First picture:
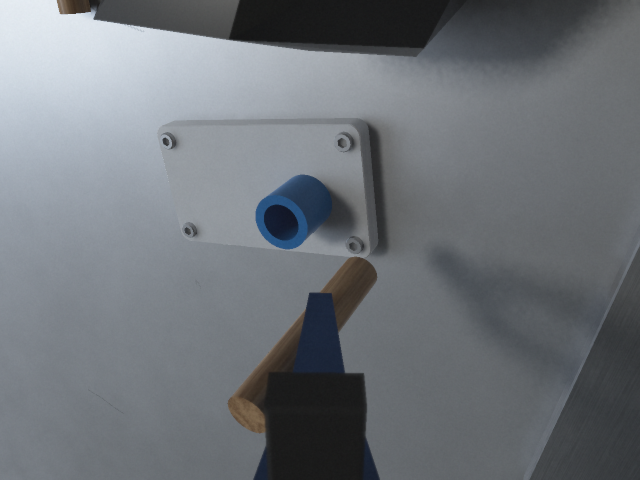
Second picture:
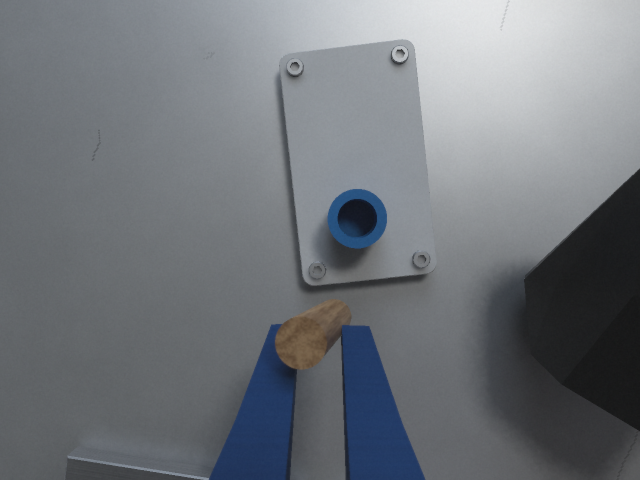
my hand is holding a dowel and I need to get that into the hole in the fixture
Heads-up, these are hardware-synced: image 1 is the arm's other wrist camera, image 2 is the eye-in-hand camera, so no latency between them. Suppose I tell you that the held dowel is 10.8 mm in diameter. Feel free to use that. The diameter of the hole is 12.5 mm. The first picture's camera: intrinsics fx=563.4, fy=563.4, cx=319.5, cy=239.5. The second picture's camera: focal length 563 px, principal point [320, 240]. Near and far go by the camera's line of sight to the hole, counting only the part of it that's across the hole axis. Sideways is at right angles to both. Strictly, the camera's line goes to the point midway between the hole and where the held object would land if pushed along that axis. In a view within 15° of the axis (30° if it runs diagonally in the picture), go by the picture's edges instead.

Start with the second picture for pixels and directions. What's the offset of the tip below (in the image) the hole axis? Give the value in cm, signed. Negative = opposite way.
2.99

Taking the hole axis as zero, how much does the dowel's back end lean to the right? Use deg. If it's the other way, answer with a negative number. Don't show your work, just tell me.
-6

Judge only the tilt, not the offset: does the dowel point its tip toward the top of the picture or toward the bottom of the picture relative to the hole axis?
down

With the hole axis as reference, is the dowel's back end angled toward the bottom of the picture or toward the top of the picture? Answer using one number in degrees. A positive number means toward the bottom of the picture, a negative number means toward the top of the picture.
-4

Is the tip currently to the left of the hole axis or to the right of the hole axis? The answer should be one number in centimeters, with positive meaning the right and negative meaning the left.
-0.73

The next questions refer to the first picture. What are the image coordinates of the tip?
[360, 272]

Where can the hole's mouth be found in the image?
[280, 222]

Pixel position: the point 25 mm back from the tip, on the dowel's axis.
[319, 324]

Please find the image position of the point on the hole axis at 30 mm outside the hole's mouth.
[228, 267]

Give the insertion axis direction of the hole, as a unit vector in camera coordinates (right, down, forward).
[0.42, -0.43, 0.80]

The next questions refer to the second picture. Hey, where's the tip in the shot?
[333, 316]

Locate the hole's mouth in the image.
[357, 218]

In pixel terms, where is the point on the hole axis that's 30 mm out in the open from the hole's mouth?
[360, 218]

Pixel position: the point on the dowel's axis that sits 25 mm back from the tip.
[322, 325]

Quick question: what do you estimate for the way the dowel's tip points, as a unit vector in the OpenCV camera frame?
[0.14, 0.04, 0.99]

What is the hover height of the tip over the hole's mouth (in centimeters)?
0.72

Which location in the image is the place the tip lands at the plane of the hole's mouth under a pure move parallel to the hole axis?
[334, 312]

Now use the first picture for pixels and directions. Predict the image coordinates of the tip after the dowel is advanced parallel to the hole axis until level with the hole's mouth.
[369, 260]
